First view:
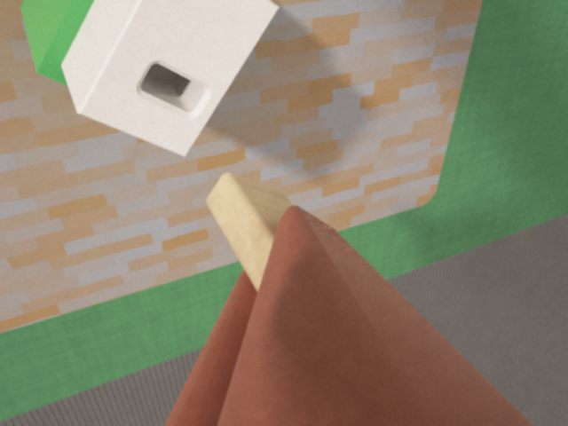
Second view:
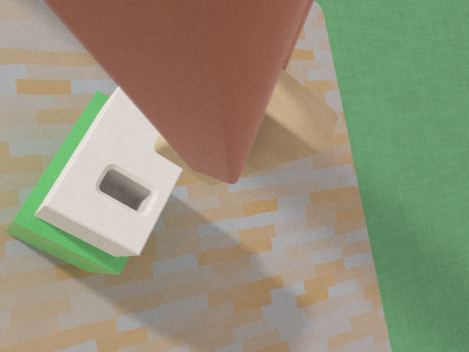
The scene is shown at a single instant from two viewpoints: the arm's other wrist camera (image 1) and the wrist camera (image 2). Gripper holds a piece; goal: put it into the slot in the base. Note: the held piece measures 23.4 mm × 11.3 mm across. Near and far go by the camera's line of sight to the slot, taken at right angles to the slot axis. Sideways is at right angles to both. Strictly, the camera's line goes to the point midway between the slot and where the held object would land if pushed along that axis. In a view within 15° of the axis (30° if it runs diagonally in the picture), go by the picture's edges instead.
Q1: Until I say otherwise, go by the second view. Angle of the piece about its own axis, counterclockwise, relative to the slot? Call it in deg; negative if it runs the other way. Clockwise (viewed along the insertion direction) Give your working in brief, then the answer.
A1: Across its tip, its midline runs from [160, 135] to [218, 172]
Matched to the slot, that would run from [160, 135] to [218, 173]
So it's rolled about 0°
So: 0

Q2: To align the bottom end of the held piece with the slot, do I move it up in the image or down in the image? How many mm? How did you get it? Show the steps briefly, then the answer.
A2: Tip at [190, 154], slot at [127, 190]
Gap along the axis ≈ 74.4 mm
Pushed straight in, it lands at [126, 188]
Its miss has a component of 2.4 px up in the image
Scale that way ≈ 2.19 px/mm
Offset = 2.4 / 2.19 = 1.1 mm
So: 1.1 mm down

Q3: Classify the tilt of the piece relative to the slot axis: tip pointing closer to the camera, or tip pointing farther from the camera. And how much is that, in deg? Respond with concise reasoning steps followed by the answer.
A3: If it were straight, the piece would be seen about 27° from end-on
It's seen about 27° from end-on
Its tail end leans 27 - 27 = 0°
So: 0°
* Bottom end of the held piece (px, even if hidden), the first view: [247, 198]
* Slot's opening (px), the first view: [175, 91]
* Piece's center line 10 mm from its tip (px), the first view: [261, 219]
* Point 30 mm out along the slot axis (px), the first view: [199, 127]
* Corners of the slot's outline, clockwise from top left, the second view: [111, 166], [155, 192], [144, 214], [98, 188]
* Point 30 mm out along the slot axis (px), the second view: [148, 179]
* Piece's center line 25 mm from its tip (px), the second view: [228, 136]
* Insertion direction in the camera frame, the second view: [-0.48, 0.17, 0.86]
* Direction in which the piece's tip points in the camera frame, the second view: [-0.49, 0.15, 0.86]
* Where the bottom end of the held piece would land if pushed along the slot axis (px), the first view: [173, 89]
